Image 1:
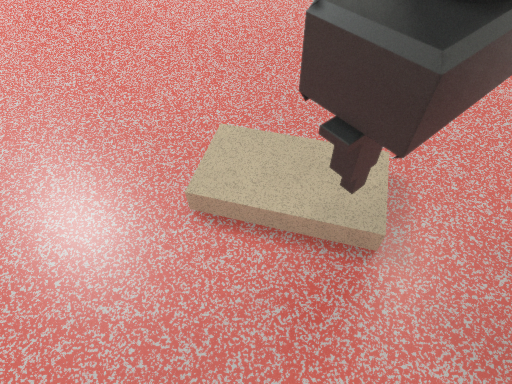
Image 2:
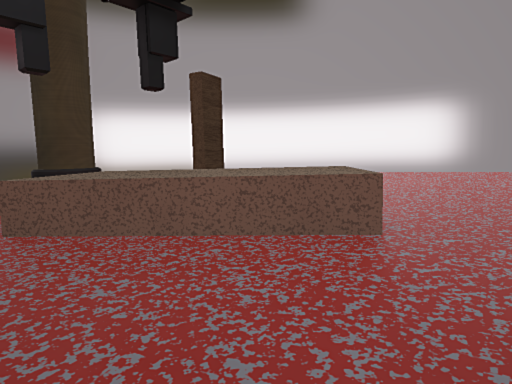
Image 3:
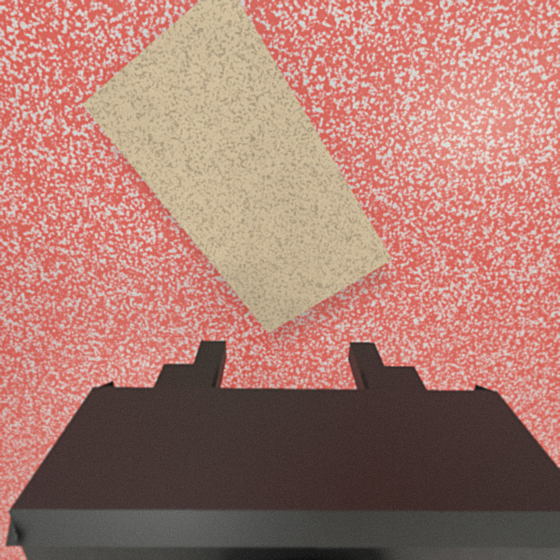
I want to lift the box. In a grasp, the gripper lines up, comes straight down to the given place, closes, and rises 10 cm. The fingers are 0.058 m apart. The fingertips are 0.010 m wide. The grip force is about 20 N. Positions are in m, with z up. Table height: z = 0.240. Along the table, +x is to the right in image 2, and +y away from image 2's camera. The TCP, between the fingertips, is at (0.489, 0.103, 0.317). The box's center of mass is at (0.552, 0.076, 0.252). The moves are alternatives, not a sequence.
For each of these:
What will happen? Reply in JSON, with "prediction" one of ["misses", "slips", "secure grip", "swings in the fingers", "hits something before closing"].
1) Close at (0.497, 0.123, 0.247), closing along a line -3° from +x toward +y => {"prediction": "hits something before closing"}
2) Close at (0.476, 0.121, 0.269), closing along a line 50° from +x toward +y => {"prediction": "misses"}
